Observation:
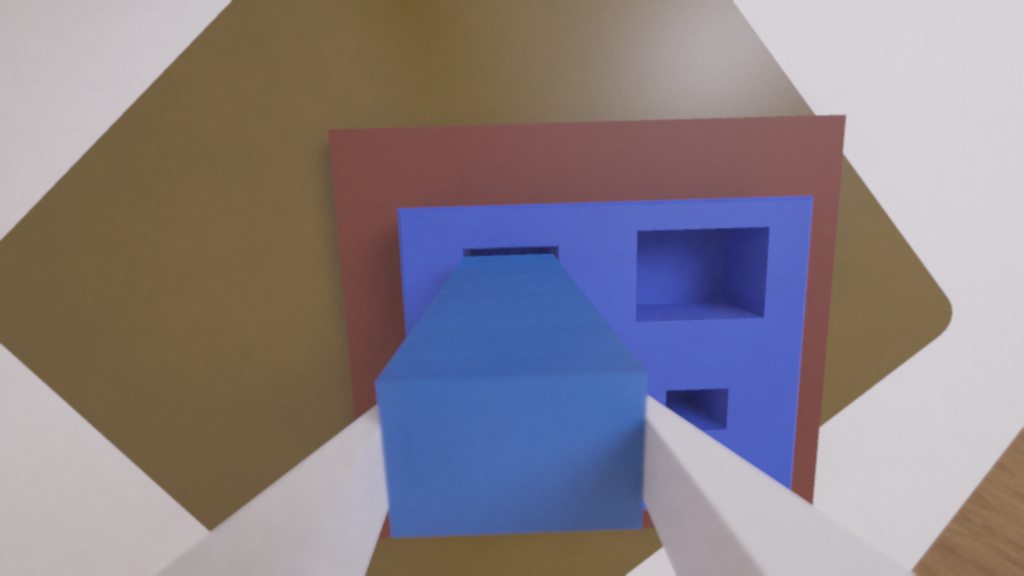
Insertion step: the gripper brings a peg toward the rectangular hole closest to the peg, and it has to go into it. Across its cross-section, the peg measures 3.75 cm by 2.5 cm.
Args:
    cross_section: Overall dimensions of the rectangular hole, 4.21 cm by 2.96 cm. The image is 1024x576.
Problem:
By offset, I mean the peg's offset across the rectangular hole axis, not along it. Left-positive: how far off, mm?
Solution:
1.1 mm

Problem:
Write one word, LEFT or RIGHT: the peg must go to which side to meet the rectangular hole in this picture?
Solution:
RIGHT

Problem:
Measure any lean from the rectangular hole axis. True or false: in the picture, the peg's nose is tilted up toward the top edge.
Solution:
True

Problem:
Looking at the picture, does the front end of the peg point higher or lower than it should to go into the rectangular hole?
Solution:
higher
